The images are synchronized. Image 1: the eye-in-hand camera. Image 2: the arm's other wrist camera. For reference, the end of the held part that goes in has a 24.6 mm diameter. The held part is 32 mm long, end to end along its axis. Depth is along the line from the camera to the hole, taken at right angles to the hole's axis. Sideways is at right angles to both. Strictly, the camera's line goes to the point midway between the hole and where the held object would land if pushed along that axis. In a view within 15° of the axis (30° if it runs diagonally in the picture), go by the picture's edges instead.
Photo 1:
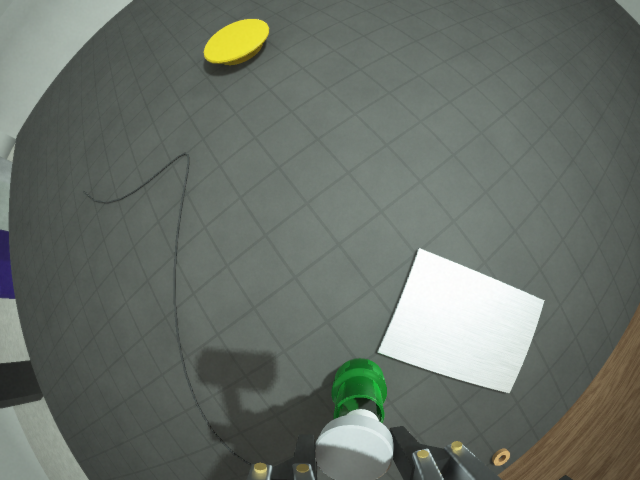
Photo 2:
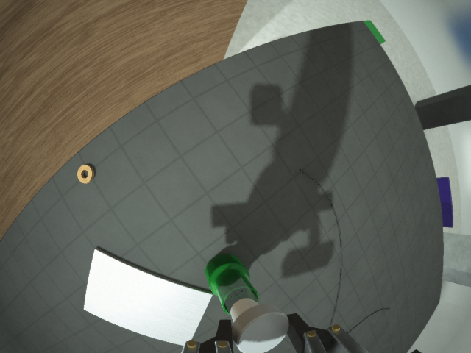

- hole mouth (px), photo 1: x=358, y=416
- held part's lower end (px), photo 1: x=360, y=424
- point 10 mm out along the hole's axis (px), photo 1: x=358, y=425
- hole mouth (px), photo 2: x=241, y=302
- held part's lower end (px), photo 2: x=243, y=309
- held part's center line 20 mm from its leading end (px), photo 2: x=256, y=324
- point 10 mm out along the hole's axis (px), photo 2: x=245, y=309
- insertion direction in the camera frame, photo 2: [-0.26, 0.04, 0.97]
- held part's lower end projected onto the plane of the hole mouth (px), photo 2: x=239, y=302
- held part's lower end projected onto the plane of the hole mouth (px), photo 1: x=360, y=417
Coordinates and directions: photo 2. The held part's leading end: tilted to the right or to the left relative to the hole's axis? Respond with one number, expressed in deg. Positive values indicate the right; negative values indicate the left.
-6
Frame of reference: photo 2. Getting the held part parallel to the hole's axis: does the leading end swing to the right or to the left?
right
